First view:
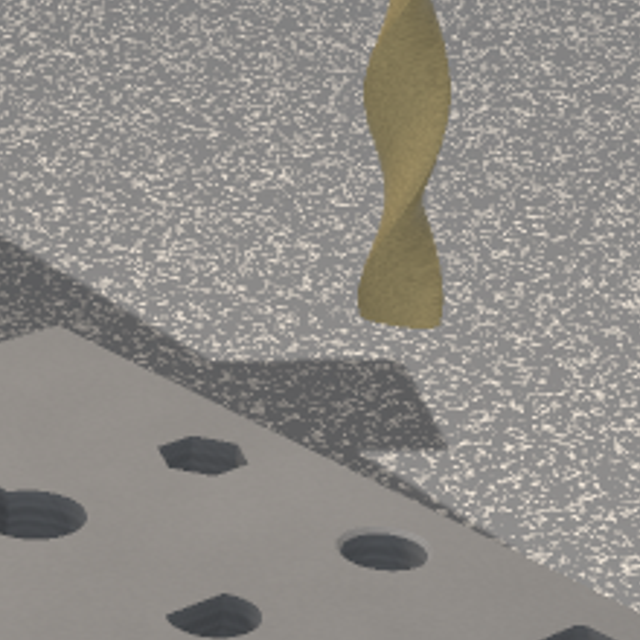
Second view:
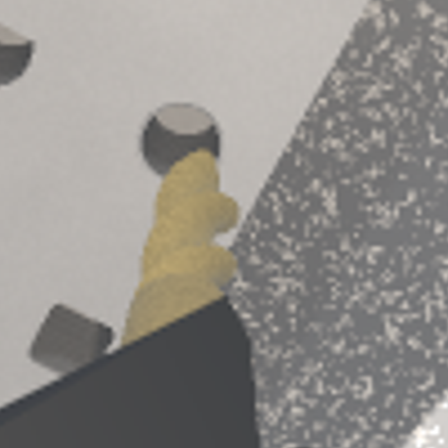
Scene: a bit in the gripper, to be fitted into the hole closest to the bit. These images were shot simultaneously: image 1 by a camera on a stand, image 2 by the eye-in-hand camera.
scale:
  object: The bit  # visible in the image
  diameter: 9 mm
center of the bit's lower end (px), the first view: [399, 319]
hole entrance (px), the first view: [384, 548]
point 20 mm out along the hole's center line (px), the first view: [401, 376]
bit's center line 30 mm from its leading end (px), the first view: [408, 44]
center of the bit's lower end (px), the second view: [200, 189]
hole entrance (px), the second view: [180, 145]
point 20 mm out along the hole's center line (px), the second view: [174, 190]
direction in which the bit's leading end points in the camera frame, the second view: [0.02, -0.23, 0.97]
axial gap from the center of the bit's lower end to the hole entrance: 25.1 mm
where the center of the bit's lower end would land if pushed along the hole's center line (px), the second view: [206, 133]
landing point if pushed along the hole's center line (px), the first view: [379, 534]

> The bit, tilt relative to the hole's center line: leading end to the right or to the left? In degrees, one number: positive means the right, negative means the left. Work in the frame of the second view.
0

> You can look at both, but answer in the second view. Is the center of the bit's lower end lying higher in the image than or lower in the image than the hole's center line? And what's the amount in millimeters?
higher, 1.5 mm

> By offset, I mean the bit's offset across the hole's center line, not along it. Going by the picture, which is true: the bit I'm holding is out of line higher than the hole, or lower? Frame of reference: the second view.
higher

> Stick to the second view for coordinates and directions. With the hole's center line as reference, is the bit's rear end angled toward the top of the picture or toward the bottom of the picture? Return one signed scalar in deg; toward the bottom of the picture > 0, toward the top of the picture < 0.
-3

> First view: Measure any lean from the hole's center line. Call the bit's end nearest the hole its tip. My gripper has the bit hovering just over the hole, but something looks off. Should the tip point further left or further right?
Further left.

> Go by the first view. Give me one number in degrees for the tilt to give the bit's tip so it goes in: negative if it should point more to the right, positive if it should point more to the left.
+3°
